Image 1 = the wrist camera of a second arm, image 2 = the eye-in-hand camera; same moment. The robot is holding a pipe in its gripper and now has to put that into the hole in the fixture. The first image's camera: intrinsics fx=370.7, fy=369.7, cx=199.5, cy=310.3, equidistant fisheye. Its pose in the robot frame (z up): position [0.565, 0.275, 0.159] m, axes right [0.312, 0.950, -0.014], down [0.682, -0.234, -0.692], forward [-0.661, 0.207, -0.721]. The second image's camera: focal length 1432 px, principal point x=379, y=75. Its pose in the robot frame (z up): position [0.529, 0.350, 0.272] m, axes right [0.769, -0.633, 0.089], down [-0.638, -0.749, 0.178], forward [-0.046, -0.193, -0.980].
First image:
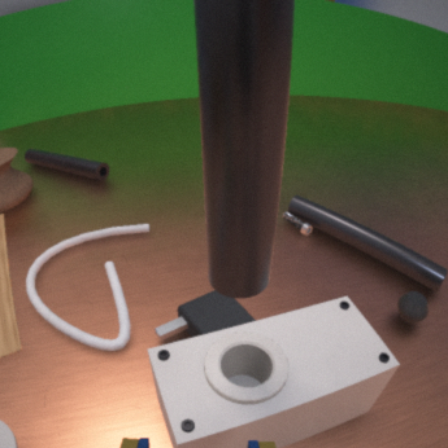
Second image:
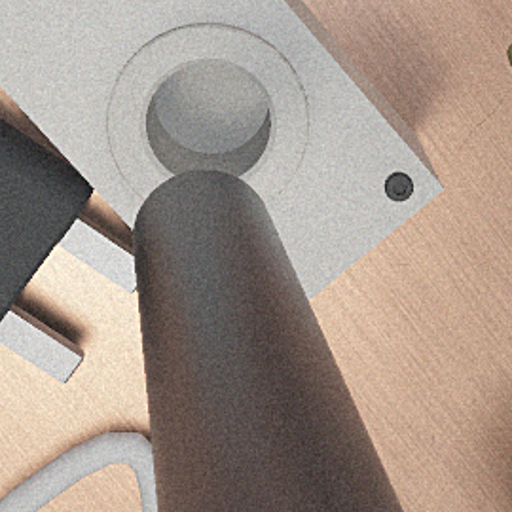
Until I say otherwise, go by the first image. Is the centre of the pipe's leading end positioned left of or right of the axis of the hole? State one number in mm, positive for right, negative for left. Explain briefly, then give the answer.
Tip at x=238, y=274, hole at x=246, y=363
Gap along the axis ≈ 42.7 mm
Pushed straight in, it lands at x=231, y=359
Its miss has a component of 15.4 px left
Scale that way ≈ 2.61 px/mm
Offset = 15.4 / 2.61 = 5.9 mm
=> -5.9
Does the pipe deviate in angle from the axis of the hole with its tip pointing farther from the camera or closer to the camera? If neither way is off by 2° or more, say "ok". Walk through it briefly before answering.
If it were straight, the pipe would be seen about 50° from end-on
It's seen about 44° from end-on
Its back end leans 50 - 44 = 6° closer to the camera, so its tip points farther from the camera
=> farther
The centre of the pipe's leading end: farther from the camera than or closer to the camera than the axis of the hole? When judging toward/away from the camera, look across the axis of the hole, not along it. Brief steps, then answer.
The first image: tip at x=238, y=274, hole at x=246, y=363
The second image: tip at x=203, y=237, hole at x=208, y=125
Let g be the gap along the axis, d the offset away from the first image's camera, and s the offset to the right in the first image
s ≈ -5.9 mm
In the first image it looks 25.7 mm out along the axis: 0.59 g + 0.81 d + 0.03 s = 25.7
In the second image it looks 1.2 mm across the axis (right is positive): -0.94 d - 0.35 s = 1.2
Solving: g = 42.6 mm, d = 0.9 mm
=> farther
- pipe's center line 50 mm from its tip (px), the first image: x=243, y=115
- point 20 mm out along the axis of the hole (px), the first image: x=251, y=329
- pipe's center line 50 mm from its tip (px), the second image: x=240, y=377
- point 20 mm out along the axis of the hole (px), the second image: x=204, y=154
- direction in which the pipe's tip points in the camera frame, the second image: [-0.19, -0.17, 0.97]
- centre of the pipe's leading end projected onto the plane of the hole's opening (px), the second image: x=211, y=161
